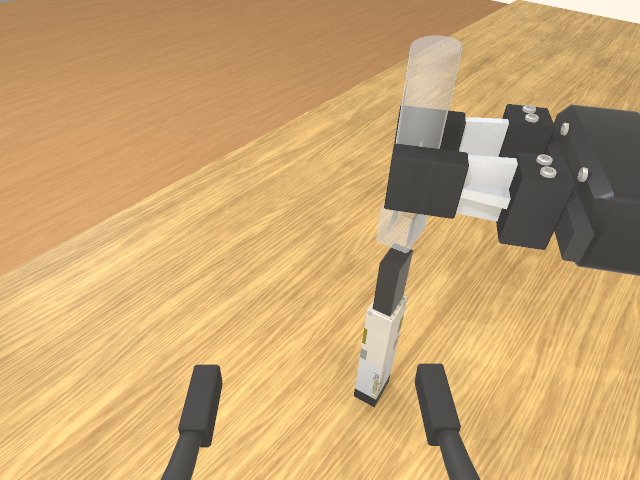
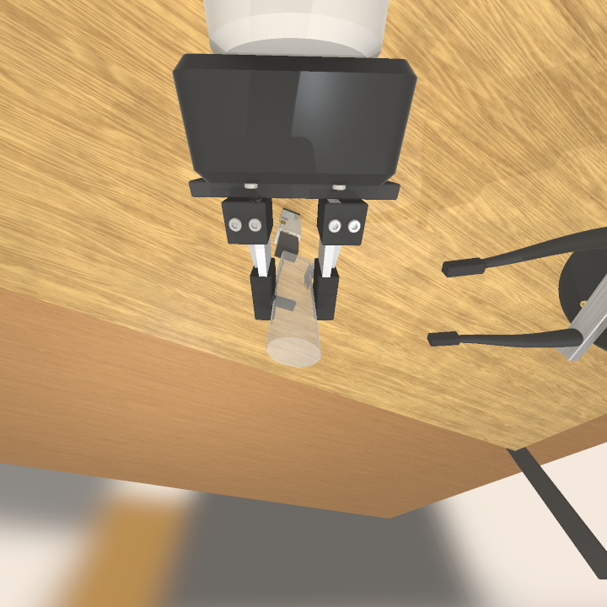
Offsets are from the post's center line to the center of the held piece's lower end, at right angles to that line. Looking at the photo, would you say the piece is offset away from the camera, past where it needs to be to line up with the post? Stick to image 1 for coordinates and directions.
No
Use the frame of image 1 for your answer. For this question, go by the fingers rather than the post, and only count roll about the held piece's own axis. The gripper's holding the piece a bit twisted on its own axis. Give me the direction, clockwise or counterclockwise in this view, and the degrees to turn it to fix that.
Counterclockwise, 19°
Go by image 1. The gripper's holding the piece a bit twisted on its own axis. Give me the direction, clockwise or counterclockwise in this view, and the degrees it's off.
Clockwise, 19°
